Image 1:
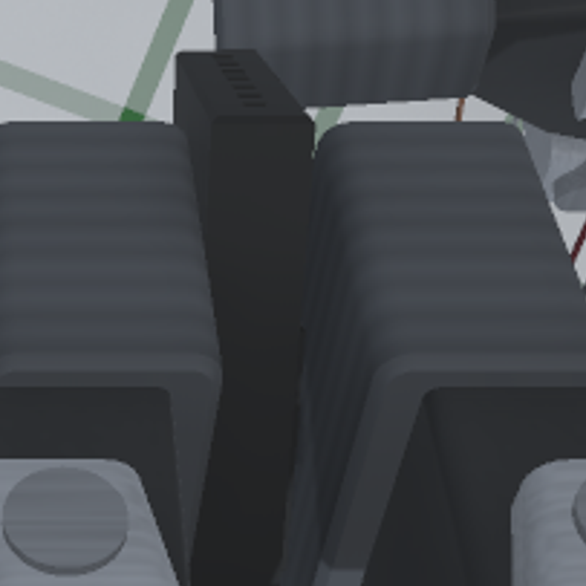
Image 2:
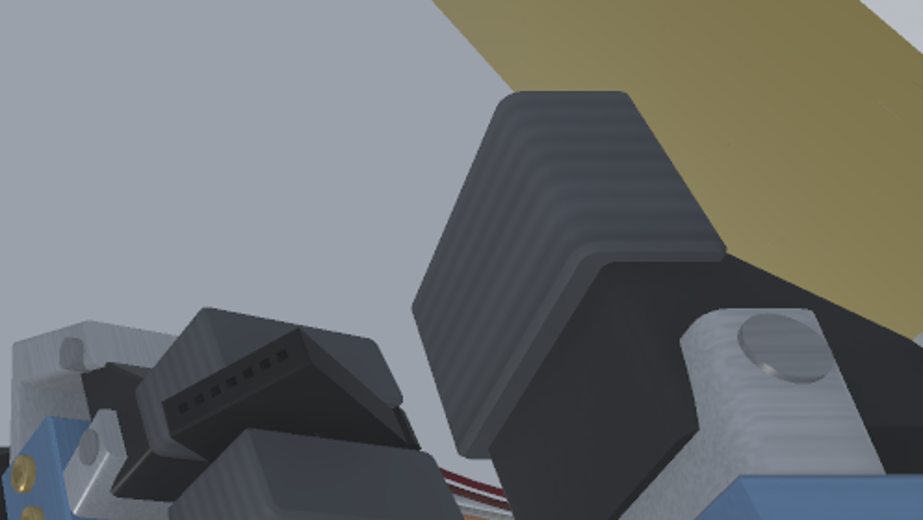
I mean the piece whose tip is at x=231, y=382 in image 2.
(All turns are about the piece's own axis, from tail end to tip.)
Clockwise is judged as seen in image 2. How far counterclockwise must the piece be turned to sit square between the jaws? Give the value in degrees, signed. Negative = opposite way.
2
